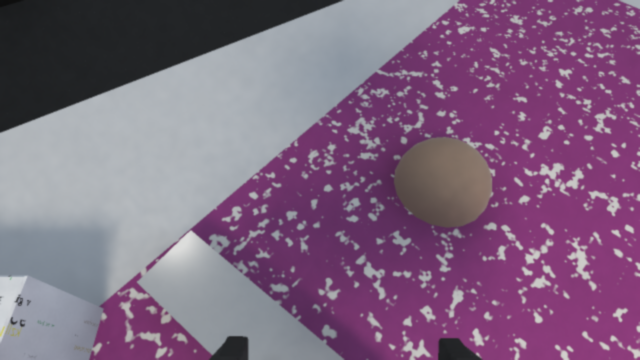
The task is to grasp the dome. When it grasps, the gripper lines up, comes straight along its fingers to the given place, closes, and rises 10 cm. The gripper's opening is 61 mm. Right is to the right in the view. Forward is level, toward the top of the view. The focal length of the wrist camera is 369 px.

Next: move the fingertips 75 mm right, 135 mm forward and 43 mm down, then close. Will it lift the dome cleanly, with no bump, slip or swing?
No
